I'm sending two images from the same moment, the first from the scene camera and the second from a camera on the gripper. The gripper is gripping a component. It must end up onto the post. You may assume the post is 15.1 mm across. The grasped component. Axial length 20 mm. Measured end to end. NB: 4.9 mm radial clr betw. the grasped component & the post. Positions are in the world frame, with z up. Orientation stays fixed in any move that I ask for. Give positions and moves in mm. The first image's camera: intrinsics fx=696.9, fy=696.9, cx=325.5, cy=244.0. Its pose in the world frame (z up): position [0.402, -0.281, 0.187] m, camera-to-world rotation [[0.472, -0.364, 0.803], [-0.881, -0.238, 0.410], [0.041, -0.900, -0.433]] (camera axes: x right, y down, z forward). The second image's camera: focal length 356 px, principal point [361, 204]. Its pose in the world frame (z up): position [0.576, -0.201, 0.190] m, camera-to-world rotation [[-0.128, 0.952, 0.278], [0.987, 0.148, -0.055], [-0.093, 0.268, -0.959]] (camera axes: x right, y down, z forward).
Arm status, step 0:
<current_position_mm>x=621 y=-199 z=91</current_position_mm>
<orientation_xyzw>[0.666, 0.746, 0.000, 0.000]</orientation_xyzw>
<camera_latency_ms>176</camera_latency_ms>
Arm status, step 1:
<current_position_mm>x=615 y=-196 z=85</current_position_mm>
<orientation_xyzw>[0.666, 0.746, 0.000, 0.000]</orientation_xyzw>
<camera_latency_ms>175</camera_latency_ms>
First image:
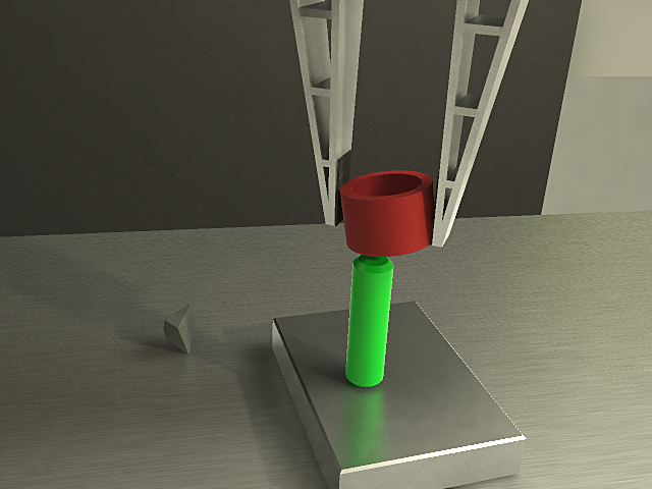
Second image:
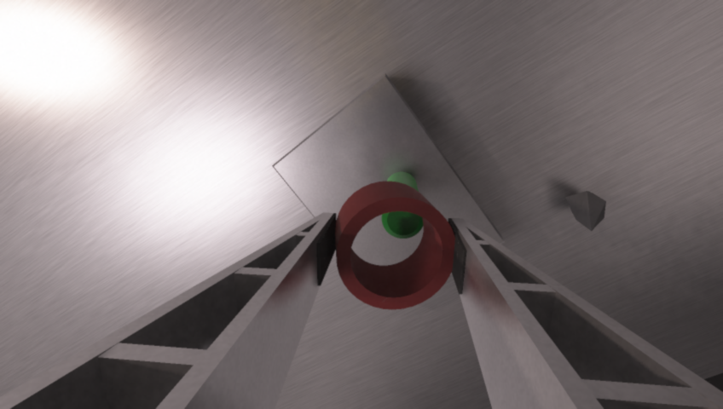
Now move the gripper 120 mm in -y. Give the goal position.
x=615 y=-316 z=85
